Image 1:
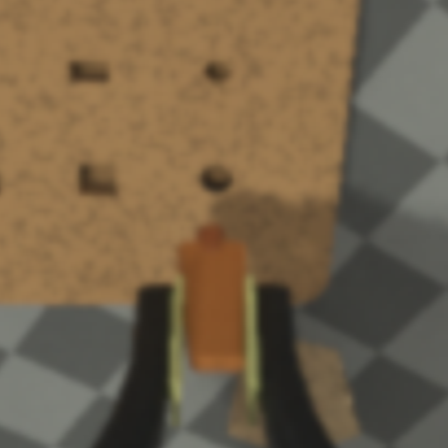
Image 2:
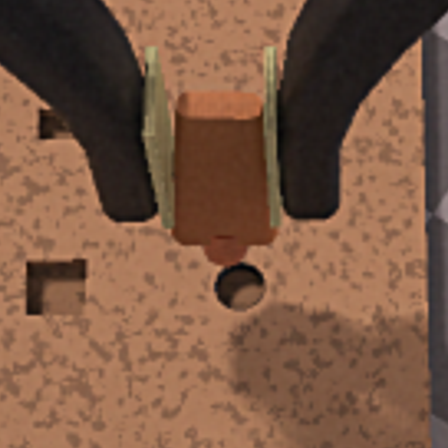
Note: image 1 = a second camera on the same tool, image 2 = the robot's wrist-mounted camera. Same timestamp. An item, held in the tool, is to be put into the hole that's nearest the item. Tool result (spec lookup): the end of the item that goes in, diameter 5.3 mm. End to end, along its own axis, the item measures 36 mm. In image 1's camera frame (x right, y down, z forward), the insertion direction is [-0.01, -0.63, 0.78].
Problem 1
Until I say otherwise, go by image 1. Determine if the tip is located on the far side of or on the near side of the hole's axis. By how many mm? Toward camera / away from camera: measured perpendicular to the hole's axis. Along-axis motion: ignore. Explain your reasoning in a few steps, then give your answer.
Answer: Image 1: tip at [210, 234], hole at [216, 179]
Image 2: tip at [225, 246], hole at [240, 286]
Let g be the gap along the axis, d the offset away from image 1's camera, and s the offset to the right in image 1
s ≈ -1.1 mm
In image 1 it looks 10.0 mm out along the axis: 0.54 g + 0.84 d = 10.0
In image 2 it looks 4.8 mm out along the axis: 0.35 g - 0.93 d - 0.08 s = 4.8
Solving: g = 16.7 mm, d = 1.2 mm
=> 1.2 mm to the far side
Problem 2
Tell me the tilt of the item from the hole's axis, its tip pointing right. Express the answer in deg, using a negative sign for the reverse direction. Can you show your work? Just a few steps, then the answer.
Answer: Tip at [210, 234]
30 mm back along its center line: [216, 340]
If it were straight, that would be at [211, 345]
The difference has a component of 4.3 px right
At about 6.38 px/mm, that's 4.3 / 6.38 = 0.7 mm
Its rear end leans asin(0.7 / 30) = 1° that way, so its tip points left
=> -1
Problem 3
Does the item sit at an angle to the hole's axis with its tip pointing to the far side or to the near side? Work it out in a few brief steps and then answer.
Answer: Tip at [210, 234]
30 mm back along its center line: [216, 340]
If it were straight, that would be at [211, 345]
The difference has a component of 4.9 px to the near side
At about 4.7 px/mm, that's 4.9 / 4.7 = 1.0 mm
Its rear end leans asin(1.0 / 30) = 2° that way, so its tip points to the far side
=> far side
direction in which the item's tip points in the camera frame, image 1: [-0.03, -0.60, 0.80]
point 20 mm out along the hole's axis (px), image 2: [234, 226]
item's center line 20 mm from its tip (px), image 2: [222, 173]
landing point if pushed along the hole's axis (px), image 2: [230, 295]
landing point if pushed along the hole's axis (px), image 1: [210, 184]
